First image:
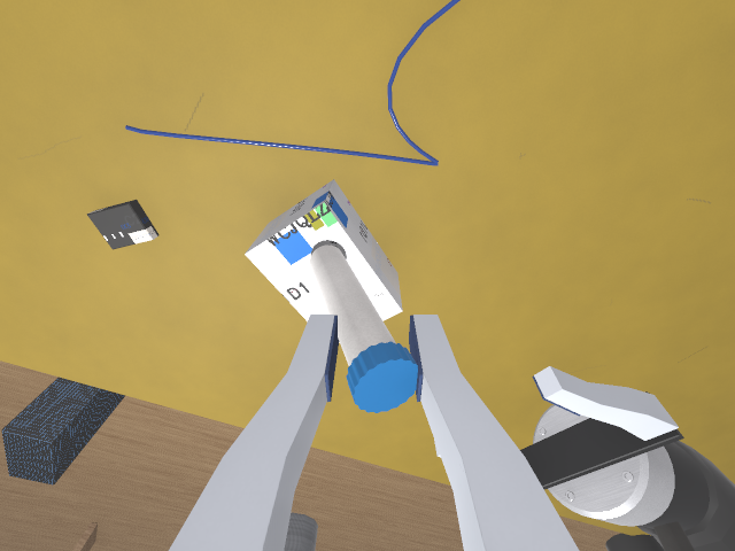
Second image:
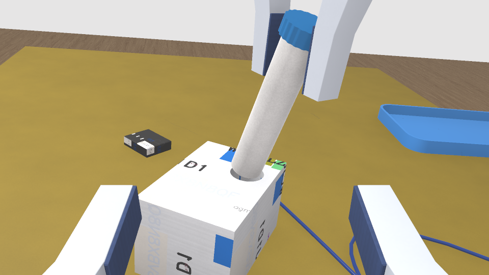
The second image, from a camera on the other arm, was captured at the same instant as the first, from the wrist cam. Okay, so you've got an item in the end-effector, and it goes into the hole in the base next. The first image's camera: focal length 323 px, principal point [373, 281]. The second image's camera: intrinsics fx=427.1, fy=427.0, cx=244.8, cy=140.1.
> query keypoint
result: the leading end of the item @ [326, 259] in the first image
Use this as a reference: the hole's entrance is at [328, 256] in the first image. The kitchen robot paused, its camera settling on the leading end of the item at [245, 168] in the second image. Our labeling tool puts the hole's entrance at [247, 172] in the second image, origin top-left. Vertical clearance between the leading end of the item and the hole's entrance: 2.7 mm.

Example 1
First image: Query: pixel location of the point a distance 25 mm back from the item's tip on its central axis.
[338, 283]
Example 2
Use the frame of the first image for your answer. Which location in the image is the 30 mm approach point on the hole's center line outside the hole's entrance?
[320, 287]
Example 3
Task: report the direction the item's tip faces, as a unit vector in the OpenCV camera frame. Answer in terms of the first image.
[-0.33, -0.48, 0.81]
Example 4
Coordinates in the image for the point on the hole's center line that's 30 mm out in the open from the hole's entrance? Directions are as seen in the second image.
[253, 121]
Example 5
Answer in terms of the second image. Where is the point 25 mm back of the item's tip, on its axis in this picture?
[260, 133]
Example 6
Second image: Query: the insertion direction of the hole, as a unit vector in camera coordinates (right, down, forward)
[-0.10, 0.90, 0.41]
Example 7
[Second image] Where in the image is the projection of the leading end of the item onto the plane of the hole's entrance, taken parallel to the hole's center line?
[245, 172]
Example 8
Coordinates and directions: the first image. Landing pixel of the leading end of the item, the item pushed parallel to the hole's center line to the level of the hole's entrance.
[327, 257]
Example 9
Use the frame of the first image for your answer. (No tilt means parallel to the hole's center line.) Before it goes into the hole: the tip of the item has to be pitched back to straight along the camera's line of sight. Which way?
Toward the lens
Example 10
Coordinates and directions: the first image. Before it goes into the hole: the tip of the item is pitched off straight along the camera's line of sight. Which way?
Away from the lens
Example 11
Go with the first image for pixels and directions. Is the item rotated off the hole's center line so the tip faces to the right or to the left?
Left
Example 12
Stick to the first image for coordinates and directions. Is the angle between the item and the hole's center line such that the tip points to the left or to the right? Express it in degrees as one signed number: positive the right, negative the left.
-18
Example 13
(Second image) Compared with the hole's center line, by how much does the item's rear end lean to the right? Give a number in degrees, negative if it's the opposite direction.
12
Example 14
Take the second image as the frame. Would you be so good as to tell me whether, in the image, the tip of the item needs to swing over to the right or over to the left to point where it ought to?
It needs to swing 12° over to the right.
